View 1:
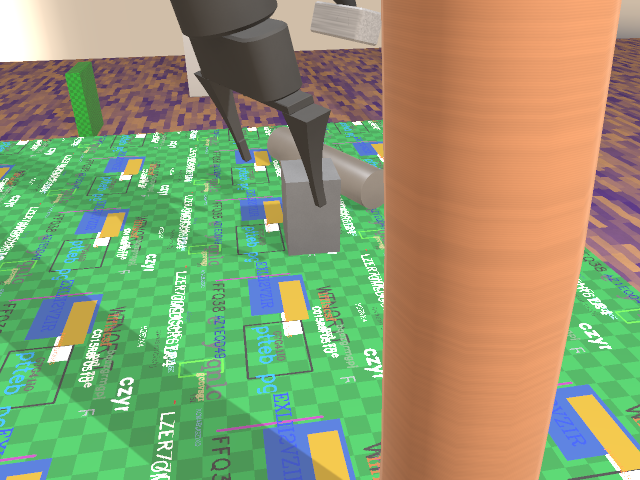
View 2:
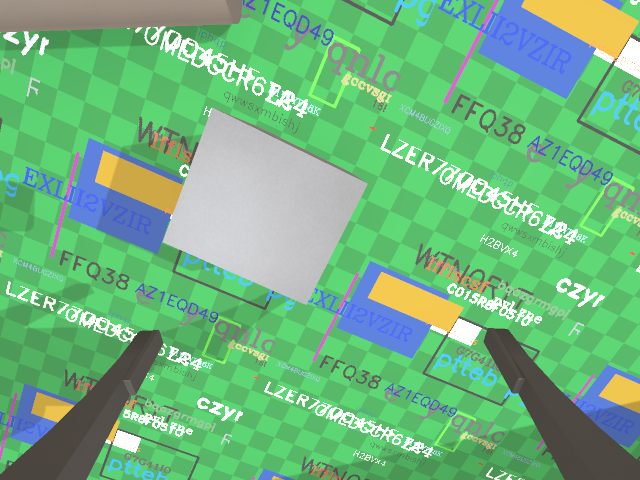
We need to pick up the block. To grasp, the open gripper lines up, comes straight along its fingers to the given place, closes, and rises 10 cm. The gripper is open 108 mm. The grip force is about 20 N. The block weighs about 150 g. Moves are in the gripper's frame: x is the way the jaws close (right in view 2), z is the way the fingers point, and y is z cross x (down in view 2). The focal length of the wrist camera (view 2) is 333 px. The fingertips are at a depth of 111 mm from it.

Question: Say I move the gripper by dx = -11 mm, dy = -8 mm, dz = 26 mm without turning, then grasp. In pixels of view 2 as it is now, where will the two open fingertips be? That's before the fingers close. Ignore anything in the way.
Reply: (154, 271) and (432, 269)

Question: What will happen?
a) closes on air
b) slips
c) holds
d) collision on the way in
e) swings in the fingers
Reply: b
